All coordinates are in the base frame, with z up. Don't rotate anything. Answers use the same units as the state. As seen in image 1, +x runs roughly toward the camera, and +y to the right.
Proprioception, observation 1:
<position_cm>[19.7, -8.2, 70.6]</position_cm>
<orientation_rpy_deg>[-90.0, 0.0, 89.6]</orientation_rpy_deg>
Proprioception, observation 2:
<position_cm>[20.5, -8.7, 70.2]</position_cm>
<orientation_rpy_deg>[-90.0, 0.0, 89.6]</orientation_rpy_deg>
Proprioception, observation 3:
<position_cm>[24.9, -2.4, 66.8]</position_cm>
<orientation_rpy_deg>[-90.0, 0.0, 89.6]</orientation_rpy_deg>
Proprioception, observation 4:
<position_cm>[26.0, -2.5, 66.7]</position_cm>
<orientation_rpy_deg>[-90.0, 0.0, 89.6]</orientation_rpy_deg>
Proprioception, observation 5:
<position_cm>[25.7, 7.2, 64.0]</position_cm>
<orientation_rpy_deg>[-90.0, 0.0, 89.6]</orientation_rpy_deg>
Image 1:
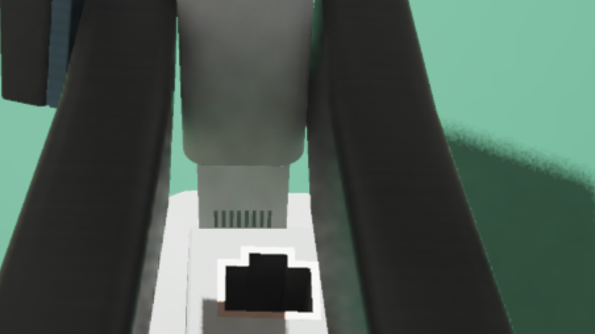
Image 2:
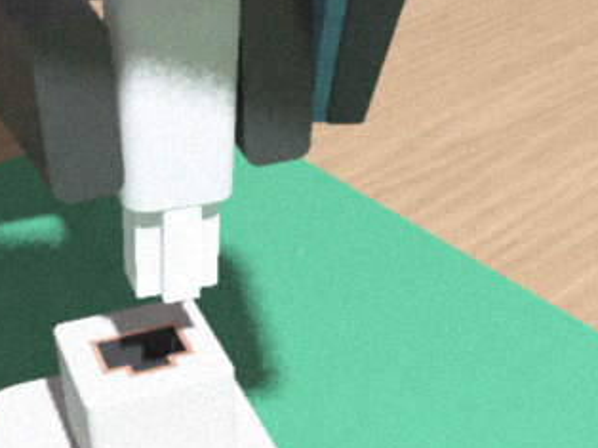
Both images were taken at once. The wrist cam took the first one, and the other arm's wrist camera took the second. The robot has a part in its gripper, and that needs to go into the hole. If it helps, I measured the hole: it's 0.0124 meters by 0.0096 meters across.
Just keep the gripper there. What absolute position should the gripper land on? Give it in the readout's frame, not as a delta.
[25.7, 7.2, 64.0]
